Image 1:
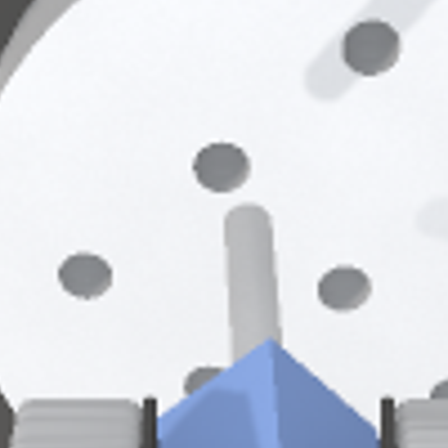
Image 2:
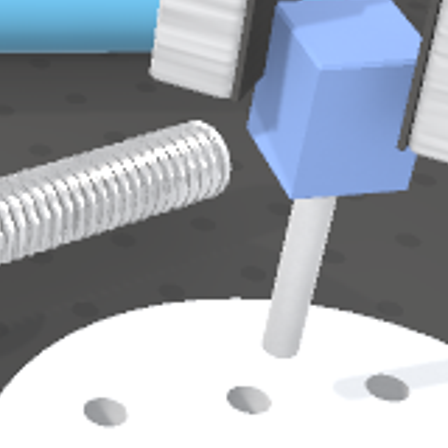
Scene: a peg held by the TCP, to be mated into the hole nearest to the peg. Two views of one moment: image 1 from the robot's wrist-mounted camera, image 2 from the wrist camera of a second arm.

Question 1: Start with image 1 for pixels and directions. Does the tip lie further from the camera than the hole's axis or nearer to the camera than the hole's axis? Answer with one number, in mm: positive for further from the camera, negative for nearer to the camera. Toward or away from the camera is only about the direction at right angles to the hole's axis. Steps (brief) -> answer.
Image 1: tip at x=247, y=223, hole at x=221, y=167
Image 2: tip at x=280, y=346, hole at x=249, y=399
Let g be the gap along the axis, d the offset away from image 1's camera, and s the offset to the right in image 1
s ≈ 3.1 mm
In image 1 it looks 6.4 mm out along the axis: 0.49 g + 0.87 d - 0.01 s = 6.4
In image 2 it looks 9.0 mm out along the axis: 0.79 g - 0.59 d - 0.15 s = 9.0
Solving: g = 12.3 mm, d = 0.5 mm
So: +0.5

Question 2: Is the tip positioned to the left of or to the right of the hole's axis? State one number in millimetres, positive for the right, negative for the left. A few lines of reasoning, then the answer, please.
Tip at x=247, y=223, hole at x=221, y=167
Gap along the axis ≈ 12.2 mm
Pushed straight in, it lands at x=247, y=171
Its miss has a component of 25.7 px to the right
Scale that way ≈ 8.18 px/mm
Offset = 25.7 / 8.18 = 3.1 mm
So: +3.1

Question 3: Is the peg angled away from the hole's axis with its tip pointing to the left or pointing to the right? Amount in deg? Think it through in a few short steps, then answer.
Tip at x=247, y=223
30 mm back along its center line: x=260, y=393
If it were straight, that would be at x=248, y=374
The difference has a component of 11.4 px to the right
At about 9.55 px/mm, that's 11.4 / 9.55 = 1.2 mm
Its rear end leans asin(1.2 / 30) = 2° that way, so its tip points to the left
So: Left, 2°

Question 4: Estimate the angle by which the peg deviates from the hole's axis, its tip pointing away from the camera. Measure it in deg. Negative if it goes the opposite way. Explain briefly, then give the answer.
If it were straight, the peg would be seen about 31° from end-on
It's seen about 36° from end-on
Its rear end leans 36 - 31 = 5° further from the camera, so its tip points nearer to the camera
So: -5
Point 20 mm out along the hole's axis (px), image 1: x=220, y=256
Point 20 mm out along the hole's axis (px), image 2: x=270, y=296
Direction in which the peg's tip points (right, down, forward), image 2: [-0.04, 0.81, 0.59]
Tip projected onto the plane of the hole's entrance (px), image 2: x=266, y=408

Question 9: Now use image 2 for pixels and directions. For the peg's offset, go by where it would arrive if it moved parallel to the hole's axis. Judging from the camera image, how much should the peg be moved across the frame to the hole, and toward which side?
2.9 mm toward the left

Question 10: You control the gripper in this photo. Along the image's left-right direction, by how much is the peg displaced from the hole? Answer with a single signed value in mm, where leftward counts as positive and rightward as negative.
-2.9 mm

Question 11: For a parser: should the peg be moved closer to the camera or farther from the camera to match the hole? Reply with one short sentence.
It should be moved farther from the camera.

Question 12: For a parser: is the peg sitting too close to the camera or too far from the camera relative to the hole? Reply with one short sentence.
It is too close to the camera.
